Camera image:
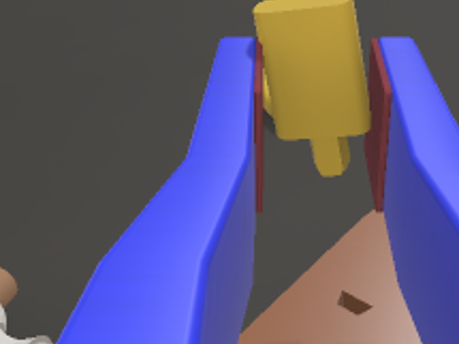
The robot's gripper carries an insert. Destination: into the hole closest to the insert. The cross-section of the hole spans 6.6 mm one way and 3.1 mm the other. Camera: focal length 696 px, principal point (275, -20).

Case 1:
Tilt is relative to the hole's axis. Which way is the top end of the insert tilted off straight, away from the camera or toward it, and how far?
Away from the camera, 4 degrees

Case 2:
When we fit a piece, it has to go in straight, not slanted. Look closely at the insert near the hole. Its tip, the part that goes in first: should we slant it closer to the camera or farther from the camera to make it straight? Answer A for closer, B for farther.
B

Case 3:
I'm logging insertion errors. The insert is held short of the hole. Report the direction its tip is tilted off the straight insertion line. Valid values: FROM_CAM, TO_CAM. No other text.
TO_CAM

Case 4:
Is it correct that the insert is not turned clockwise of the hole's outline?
Yes

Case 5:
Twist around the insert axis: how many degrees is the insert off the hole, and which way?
31°, counterclockwise

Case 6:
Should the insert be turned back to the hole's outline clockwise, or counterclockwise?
clockwise

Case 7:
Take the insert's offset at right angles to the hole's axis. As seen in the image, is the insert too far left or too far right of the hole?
Too far left

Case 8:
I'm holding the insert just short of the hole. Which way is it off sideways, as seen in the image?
Left.

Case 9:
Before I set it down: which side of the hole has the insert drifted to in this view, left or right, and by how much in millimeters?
Left, 1.9 millimeters

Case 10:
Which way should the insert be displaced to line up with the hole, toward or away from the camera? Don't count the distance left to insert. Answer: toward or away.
toward

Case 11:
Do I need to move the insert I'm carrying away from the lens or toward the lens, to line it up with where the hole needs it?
I need to move it toward the lens.

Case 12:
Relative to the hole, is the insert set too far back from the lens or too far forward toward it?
Too far back from the lens, 2.7 mm.

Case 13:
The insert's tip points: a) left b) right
b
